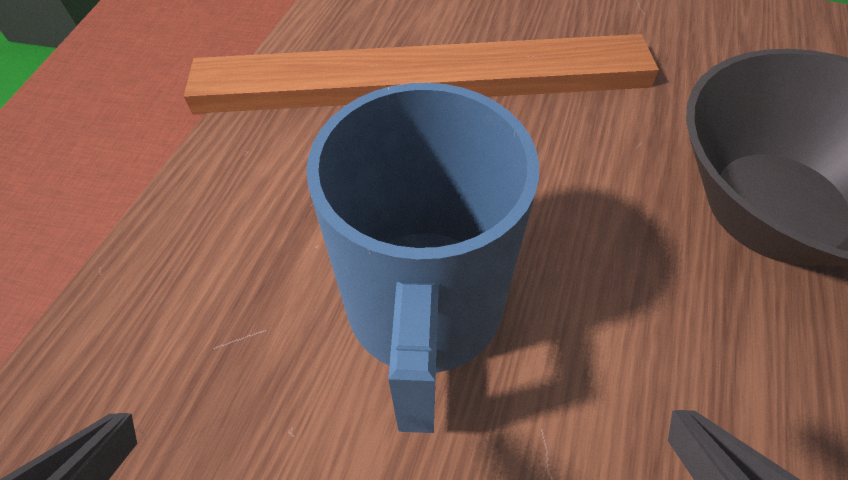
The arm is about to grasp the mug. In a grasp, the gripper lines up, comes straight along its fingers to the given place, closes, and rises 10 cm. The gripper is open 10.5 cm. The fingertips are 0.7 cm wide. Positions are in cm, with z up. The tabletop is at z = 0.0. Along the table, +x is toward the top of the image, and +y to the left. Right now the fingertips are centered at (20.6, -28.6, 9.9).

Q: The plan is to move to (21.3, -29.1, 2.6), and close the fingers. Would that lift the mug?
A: No

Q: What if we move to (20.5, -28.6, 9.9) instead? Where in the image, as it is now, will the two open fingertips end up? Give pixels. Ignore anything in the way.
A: (133, 434) and (671, 431)

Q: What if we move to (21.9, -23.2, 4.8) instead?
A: (47, 426) and (405, 424)

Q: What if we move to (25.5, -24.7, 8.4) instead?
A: (72, 257) and (456, 255)

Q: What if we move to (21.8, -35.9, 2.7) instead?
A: (473, 445) and (799, 444)

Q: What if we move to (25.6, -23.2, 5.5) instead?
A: (76, 303) and (406, 301)

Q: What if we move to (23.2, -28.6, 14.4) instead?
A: (49, 182) and (738, 177)

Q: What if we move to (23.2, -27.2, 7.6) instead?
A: (153, 348) and (556, 346)
